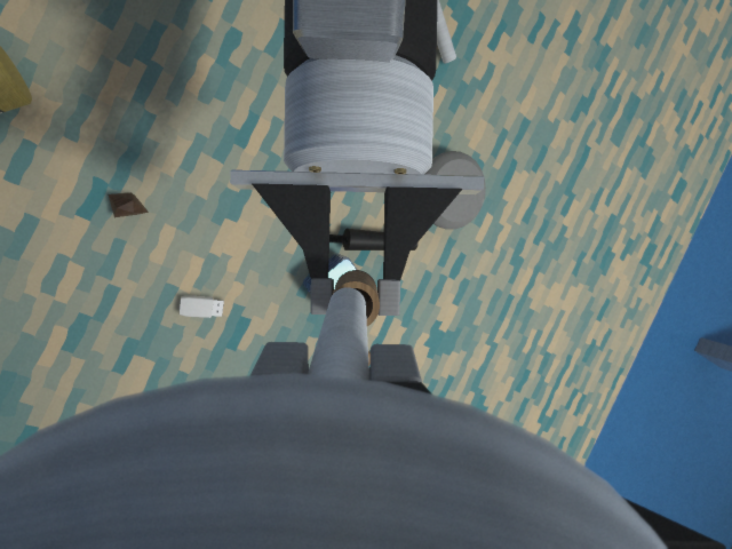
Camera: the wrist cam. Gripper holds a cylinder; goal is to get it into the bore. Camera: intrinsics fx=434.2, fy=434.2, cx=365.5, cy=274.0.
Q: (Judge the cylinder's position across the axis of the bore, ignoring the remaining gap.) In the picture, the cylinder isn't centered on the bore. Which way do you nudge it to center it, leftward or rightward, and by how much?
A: Rightward, 2.7 mm
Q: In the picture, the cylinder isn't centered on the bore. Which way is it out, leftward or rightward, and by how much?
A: Leftward, 2.7 mm
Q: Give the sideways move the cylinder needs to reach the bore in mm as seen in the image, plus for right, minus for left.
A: +2.7 mm
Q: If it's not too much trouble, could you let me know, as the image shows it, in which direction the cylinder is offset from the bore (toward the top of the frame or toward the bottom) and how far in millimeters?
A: Toward the top of the frame, 1.9 mm
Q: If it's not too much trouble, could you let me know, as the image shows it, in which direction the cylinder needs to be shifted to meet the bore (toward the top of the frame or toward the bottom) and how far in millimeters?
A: Toward the bottom of the frame, 1.9 mm
